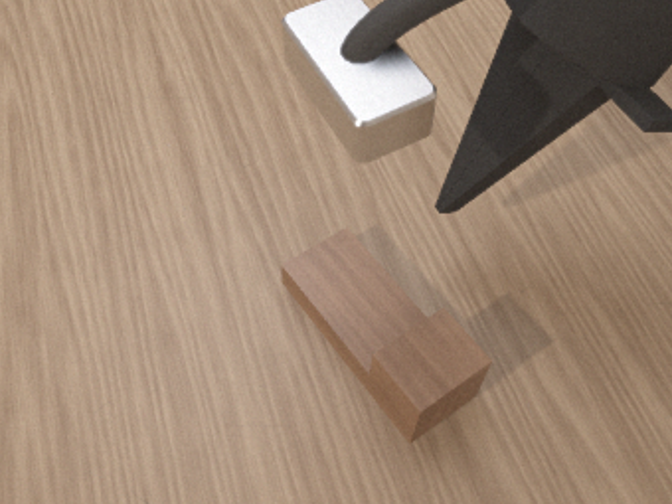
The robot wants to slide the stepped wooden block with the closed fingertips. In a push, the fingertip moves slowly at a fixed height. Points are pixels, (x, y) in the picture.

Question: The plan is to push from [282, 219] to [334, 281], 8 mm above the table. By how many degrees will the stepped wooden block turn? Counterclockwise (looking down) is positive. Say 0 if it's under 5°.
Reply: 0
